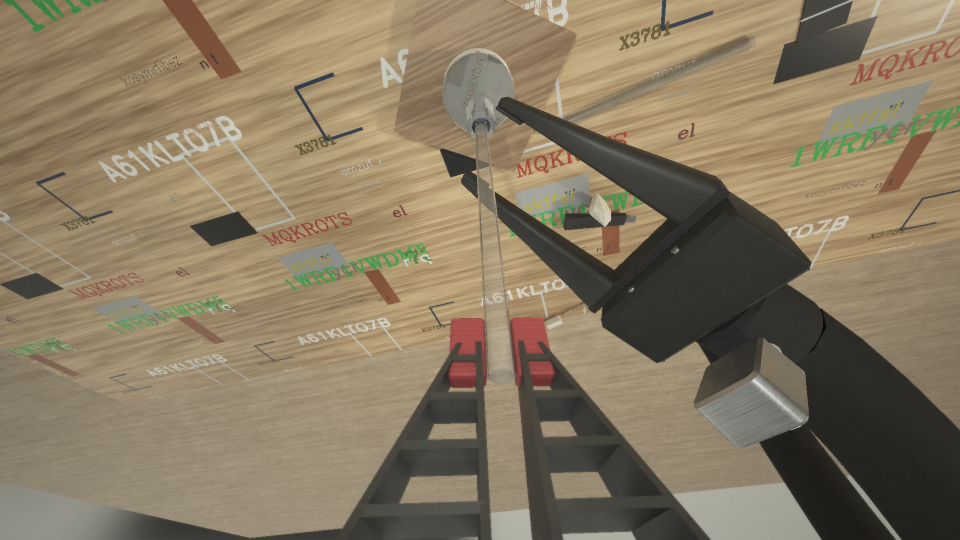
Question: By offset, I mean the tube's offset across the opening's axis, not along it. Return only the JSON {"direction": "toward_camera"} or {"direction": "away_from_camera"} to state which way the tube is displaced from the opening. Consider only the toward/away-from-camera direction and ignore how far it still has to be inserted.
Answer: {"direction": "away_from_camera"}
